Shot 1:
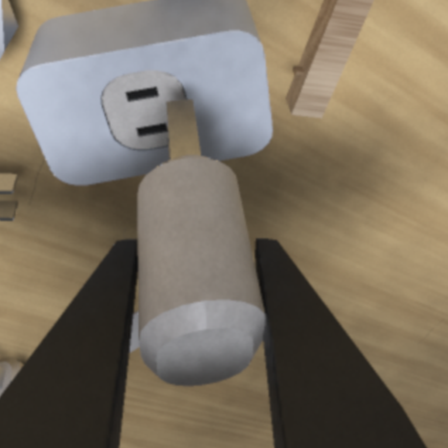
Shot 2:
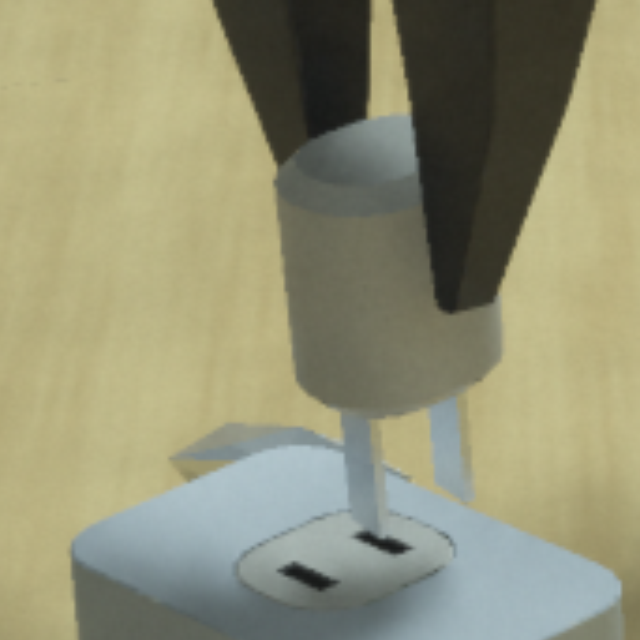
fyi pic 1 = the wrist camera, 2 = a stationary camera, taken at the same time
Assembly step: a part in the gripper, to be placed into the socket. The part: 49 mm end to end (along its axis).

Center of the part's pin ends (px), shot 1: (179, 119)
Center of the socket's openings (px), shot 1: (147, 112)
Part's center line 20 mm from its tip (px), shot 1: (187, 193)
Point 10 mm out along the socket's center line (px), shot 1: (146, 141)
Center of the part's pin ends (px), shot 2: (413, 511)
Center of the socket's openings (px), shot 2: (345, 559)
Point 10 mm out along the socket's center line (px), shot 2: (341, 487)
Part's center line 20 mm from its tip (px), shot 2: (400, 368)
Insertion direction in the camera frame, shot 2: [-0.04, 0.85, 0.52]
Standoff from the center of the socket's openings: 8.4 mm
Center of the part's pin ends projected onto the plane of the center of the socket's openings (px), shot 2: (415, 572)
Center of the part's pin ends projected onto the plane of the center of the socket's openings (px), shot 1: (178, 96)

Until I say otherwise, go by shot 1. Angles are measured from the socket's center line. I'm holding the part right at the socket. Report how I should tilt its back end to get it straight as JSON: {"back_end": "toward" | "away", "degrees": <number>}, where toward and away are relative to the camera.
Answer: {"back_end": "toward", "degrees": 4}

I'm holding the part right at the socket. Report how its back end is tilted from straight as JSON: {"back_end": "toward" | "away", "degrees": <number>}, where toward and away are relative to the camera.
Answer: {"back_end": "away", "degrees": 4}

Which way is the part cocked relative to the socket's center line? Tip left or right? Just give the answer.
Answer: Left

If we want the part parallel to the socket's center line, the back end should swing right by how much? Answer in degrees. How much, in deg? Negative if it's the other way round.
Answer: -2

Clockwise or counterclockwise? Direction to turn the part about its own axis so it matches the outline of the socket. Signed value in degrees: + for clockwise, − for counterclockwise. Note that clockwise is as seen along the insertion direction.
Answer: -9

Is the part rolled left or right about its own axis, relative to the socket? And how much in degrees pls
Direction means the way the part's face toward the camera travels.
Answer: 9° right

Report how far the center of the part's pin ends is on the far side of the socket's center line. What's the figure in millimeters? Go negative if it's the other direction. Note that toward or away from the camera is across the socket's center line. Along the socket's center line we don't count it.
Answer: -4.9

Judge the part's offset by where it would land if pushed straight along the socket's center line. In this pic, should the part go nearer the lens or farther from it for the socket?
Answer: Farther

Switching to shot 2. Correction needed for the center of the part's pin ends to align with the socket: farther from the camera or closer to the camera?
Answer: Farther

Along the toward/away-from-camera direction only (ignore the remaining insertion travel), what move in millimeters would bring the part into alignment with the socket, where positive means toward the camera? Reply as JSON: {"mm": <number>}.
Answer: {"mm": -4.1}
